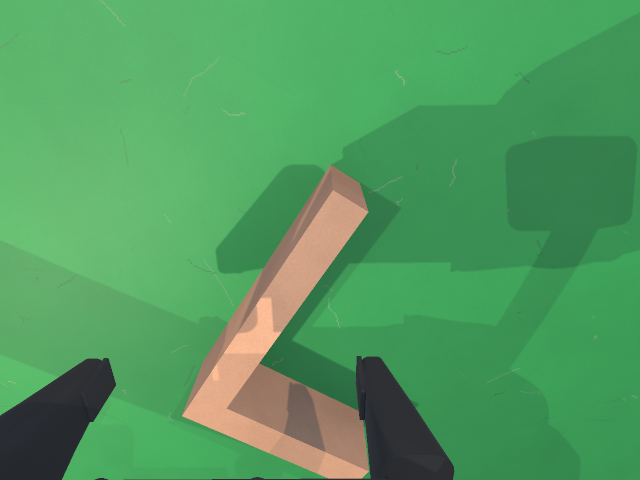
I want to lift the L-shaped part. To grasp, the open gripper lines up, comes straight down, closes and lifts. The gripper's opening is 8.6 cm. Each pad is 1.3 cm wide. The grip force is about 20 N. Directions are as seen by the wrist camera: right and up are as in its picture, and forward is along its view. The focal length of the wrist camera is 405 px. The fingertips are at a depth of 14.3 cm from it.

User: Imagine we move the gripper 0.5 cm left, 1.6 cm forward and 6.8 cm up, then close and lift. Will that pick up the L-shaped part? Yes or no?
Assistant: No

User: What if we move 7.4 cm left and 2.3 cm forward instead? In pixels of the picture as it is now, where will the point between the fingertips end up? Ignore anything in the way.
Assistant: (65, 352)

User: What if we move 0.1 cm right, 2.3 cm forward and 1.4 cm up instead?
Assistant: (249, 317)

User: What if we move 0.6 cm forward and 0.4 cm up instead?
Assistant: (237, 354)

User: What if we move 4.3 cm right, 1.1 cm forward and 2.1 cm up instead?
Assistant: (354, 304)

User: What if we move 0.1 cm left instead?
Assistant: (232, 370)

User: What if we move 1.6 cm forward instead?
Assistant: (242, 357)

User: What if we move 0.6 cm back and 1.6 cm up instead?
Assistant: (230, 328)
